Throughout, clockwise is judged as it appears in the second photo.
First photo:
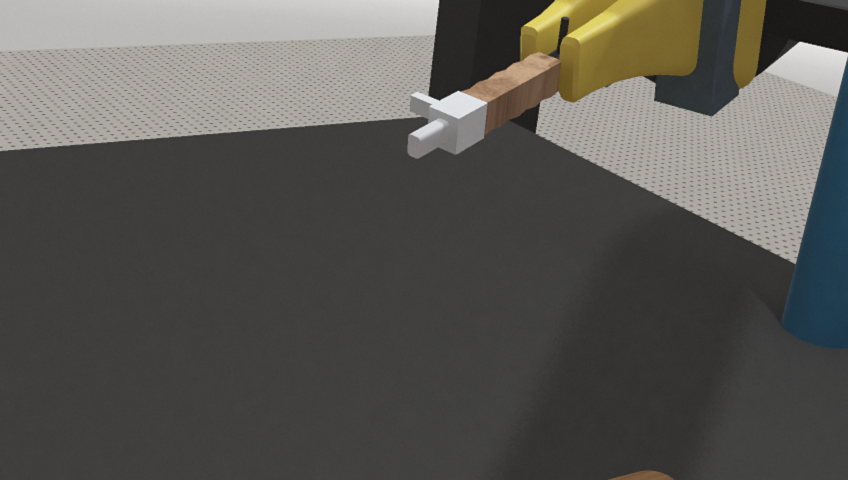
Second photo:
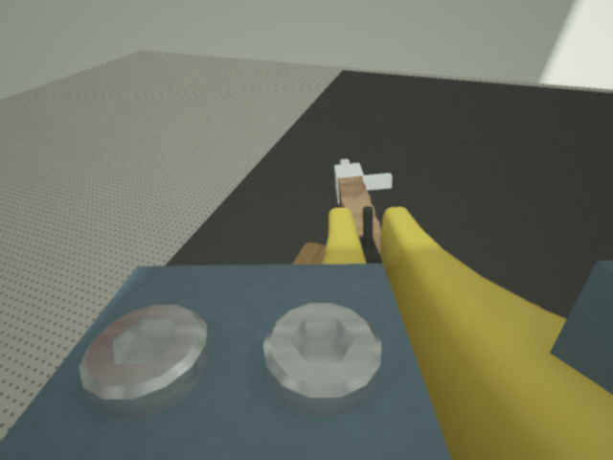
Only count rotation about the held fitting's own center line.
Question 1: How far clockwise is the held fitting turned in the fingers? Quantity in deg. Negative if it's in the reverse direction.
-5
